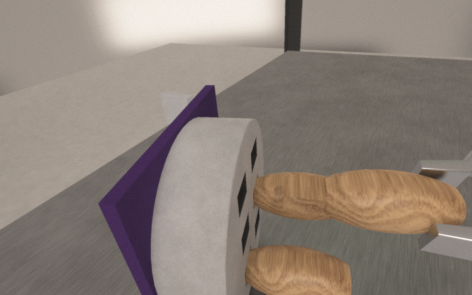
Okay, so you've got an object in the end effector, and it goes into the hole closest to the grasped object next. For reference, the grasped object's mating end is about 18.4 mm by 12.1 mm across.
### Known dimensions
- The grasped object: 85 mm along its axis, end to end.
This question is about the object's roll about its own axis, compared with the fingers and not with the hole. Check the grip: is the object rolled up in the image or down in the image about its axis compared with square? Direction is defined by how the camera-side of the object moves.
up
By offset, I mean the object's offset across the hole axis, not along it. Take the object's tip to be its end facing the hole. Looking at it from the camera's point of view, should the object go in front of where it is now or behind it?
front
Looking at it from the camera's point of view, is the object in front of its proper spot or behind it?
behind
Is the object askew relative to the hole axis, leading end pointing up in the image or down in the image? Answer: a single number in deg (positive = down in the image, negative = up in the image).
1
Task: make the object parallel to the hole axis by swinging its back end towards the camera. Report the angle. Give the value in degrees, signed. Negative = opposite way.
2
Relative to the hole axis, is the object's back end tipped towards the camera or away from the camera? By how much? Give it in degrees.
away, 2°
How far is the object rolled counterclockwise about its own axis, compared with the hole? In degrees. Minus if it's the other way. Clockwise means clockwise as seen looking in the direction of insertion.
2
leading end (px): [283, 192]
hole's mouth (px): [242, 194]
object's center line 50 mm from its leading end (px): [378, 199]
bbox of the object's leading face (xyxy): [283, 176, 284, 209]
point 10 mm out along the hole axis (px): [260, 195]
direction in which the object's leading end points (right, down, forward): [-0.98, -0.05, 0.19]
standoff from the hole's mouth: 21.8 mm
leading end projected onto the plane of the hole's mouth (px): [246, 189]
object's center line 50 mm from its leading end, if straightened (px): [379, 201]
